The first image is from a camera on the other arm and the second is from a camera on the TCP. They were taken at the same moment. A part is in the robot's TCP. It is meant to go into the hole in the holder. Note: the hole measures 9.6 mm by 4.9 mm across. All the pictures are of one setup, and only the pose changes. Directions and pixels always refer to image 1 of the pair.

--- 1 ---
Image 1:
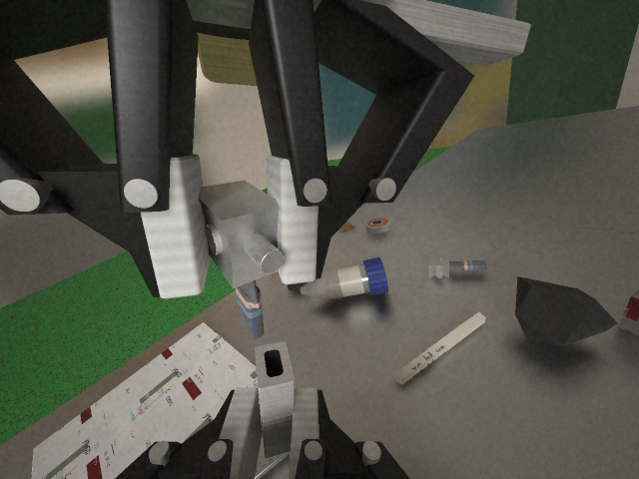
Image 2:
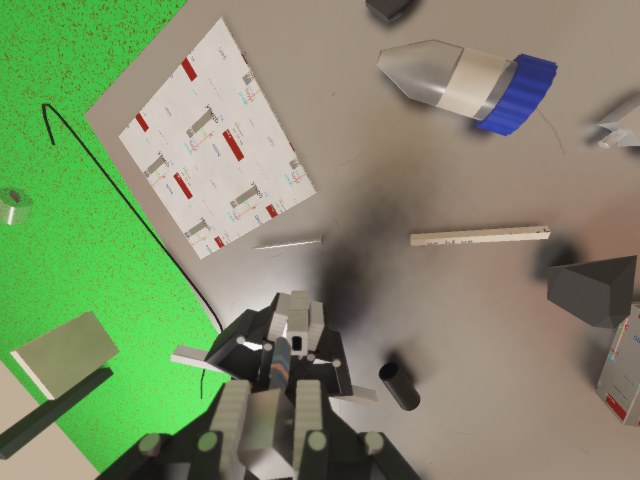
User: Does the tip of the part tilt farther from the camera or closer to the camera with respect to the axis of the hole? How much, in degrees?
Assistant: 7 degrees farther

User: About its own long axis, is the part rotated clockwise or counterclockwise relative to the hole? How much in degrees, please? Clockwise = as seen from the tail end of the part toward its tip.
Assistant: 21 degrees counterclockwise

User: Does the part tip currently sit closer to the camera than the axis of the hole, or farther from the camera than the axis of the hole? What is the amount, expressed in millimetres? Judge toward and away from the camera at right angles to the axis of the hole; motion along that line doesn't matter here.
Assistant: 7.5 mm farther

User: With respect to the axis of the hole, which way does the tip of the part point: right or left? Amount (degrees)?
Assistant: 1 degree right

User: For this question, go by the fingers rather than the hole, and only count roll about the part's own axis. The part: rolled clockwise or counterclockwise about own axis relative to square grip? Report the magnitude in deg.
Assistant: 21 degrees counterclockwise
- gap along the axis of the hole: 7.6 mm

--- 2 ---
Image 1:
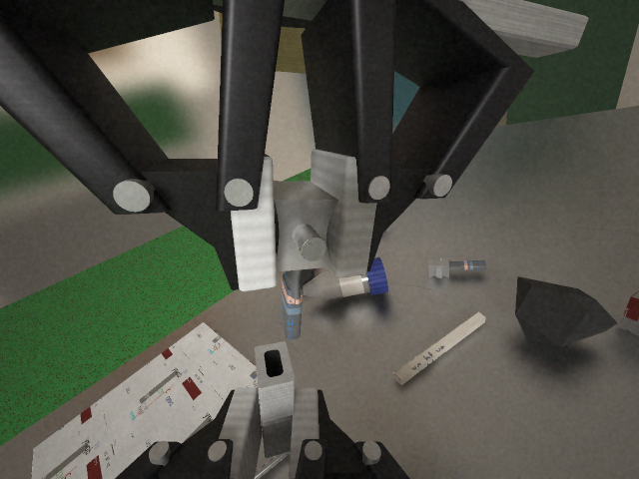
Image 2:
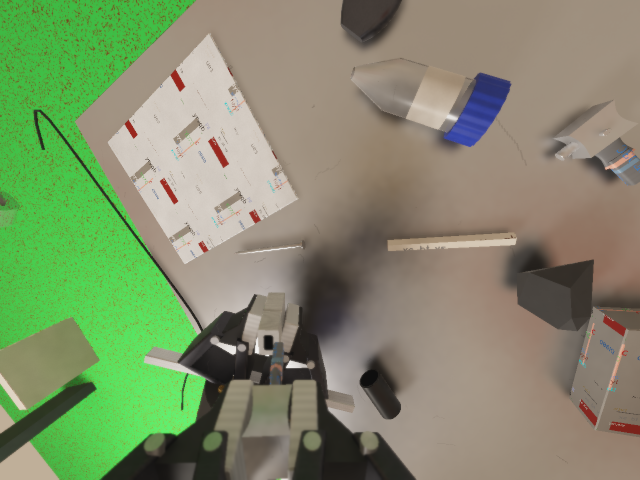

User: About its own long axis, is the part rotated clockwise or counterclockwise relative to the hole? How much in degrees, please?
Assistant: 1 degree counterclockwise

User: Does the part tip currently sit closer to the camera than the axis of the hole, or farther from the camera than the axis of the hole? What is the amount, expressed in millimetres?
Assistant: 4.7 mm farther

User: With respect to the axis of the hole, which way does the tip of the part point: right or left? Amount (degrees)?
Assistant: 2 degrees left

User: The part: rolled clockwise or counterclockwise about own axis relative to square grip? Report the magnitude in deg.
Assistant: 0 degrees
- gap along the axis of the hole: 8.4 mm

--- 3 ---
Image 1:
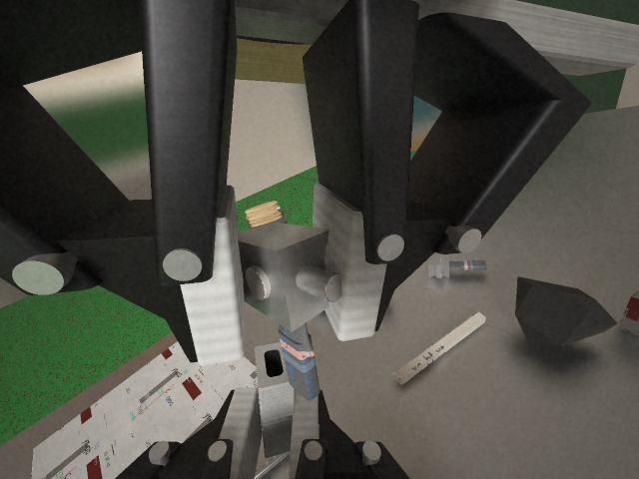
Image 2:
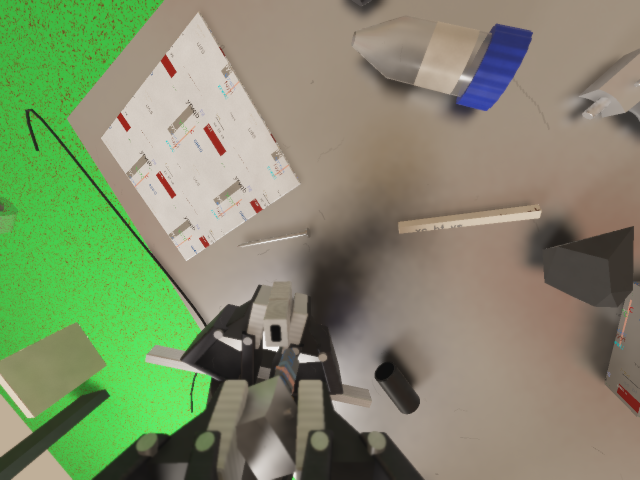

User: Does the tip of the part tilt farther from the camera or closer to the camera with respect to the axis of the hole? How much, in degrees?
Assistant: 7 degrees closer

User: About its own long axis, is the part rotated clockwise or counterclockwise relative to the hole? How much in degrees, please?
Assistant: 27 degrees counterclockwise

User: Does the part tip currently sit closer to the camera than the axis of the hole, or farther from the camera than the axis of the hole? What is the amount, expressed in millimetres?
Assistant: 10.1 mm closer

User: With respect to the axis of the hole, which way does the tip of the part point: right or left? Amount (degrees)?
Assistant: 9 degrees right

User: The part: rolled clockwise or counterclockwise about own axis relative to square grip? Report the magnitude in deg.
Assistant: 28 degrees counterclockwise
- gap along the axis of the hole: 1.9 mm
